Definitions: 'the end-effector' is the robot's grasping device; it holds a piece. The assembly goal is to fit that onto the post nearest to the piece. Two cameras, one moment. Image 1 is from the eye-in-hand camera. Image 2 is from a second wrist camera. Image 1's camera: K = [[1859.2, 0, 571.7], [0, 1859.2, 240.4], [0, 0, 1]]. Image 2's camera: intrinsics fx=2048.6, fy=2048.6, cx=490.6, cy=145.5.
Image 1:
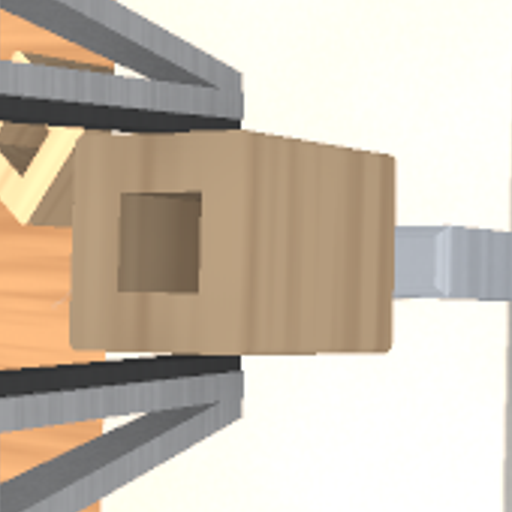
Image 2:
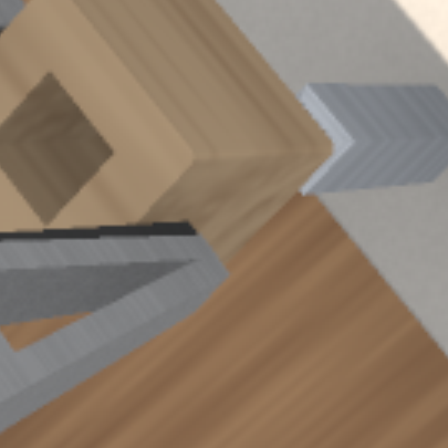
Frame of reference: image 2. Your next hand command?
It's lined up and straight, so push it straight on.
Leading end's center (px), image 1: (312, 253)
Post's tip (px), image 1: (413, 260)
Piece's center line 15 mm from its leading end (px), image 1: (199, 245)
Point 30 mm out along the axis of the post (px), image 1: (204, 245)
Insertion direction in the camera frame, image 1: [0.43, 0.05, 0.90]
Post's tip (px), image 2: (299, 139)
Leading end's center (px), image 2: (204, 141)
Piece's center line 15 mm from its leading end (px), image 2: (88, 146)
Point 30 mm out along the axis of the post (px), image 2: (90, 148)
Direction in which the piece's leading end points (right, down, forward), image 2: [0.38, -0.03, 0.92]
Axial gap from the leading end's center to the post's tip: 15.4 mm
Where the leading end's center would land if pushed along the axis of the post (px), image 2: (301, 137)
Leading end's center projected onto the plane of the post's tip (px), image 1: (410, 260)
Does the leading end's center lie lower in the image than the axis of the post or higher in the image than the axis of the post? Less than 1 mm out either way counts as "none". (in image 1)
none
